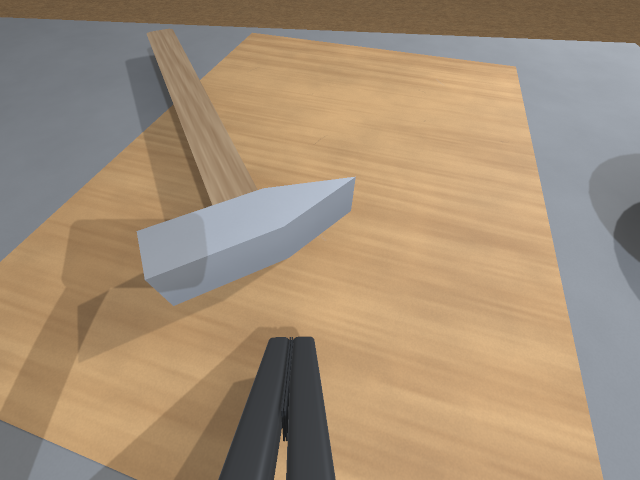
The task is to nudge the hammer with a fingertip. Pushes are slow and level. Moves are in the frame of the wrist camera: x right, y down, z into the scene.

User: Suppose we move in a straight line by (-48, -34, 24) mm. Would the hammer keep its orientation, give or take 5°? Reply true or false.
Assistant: false

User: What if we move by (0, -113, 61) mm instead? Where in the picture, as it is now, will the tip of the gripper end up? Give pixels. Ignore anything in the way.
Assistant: (301, 127)

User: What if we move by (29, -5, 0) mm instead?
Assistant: (364, 338)

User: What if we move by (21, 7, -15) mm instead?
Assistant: (349, 388)

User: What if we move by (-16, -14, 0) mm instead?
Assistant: (253, 314)
